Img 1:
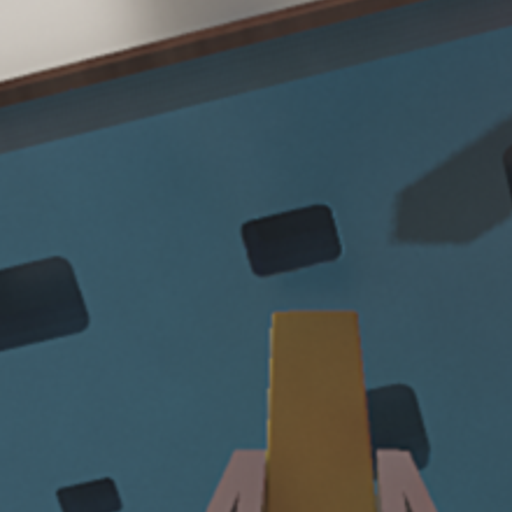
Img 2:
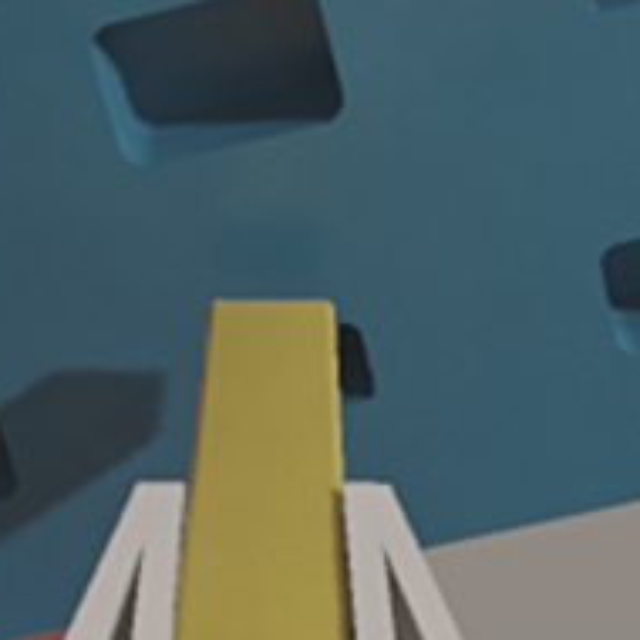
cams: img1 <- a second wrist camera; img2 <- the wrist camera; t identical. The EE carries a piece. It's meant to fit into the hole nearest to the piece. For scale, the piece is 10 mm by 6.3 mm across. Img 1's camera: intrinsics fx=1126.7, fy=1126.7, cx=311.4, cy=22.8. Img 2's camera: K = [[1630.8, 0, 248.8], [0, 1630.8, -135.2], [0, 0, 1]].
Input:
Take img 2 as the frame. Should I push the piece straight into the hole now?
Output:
Not yet. Swing the piece's back end 3° away from the viewer, pivoting on its leading end. Twist it 15° anticlockwise, as seen from its back end. Move the piece 2.6 mm to the right and 8.2 mm away from the viewer. Then push it straight in.
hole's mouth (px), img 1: (292, 240)
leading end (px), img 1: (315, 333)
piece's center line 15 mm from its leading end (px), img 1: (317, 414)
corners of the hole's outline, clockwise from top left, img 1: (238, 223), (329, 201), (345, 257), (255, 279)
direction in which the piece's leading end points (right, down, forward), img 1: [-0.01, -0.30, 0.95]
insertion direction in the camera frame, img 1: [0.01, -0.25, 0.97]
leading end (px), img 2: (271, 336)
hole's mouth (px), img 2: (303, 374)
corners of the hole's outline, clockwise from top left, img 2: (228, 350), (356, 321), (377, 398), (251, 427)
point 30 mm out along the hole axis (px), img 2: (314, 610)
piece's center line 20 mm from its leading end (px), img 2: (267, 472)
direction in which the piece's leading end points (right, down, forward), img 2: [0.03, -0.19, 0.98]
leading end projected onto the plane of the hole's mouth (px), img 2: (271, 289)
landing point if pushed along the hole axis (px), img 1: (315, 301)

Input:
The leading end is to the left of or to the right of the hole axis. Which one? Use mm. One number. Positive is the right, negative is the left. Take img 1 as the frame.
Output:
3.1

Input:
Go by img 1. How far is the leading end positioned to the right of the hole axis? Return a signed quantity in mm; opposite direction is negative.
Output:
3.1
